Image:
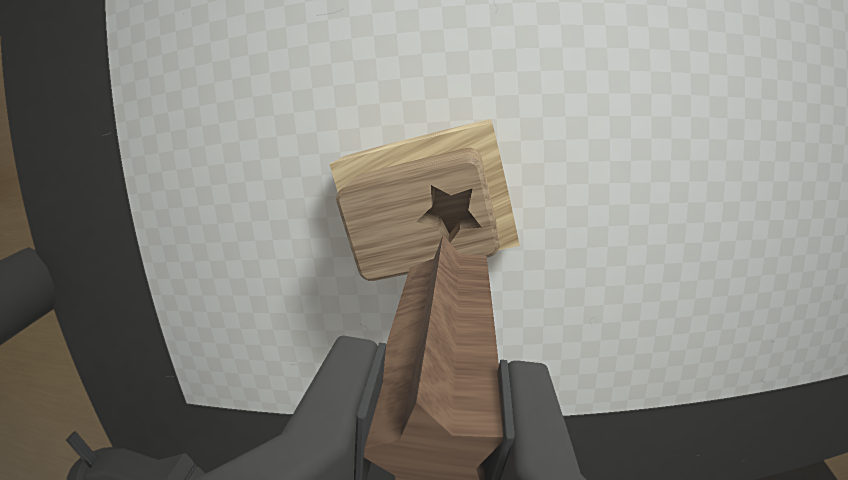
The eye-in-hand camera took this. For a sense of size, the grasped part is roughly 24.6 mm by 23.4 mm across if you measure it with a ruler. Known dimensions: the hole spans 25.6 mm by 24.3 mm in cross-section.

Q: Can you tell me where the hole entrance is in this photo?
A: (449, 214)

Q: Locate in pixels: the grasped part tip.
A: (450, 273)

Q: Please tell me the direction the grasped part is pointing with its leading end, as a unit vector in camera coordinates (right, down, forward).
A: [0.08, -0.30, 0.95]

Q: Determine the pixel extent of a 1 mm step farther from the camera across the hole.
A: 2.5

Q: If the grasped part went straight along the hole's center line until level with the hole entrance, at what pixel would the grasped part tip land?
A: (454, 238)

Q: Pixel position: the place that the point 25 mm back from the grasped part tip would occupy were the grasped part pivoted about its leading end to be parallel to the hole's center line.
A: (445, 307)

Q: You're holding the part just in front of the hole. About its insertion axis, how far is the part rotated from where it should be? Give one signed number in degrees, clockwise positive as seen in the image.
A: +22°

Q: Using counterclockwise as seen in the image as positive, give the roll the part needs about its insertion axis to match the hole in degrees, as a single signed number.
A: 22

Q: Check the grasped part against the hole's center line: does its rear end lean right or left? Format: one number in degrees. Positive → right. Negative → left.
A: 1

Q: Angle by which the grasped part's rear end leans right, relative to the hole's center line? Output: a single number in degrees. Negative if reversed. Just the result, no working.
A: 1

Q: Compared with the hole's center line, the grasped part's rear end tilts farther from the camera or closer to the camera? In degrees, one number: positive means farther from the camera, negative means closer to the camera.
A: -1

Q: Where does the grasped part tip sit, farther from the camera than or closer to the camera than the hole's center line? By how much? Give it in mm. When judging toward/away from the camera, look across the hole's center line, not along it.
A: 9.4 mm farther

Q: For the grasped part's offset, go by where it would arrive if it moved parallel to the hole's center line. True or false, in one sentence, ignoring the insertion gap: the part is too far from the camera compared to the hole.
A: True, it is too far from the camera.

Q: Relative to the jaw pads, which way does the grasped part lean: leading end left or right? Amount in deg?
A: 0°
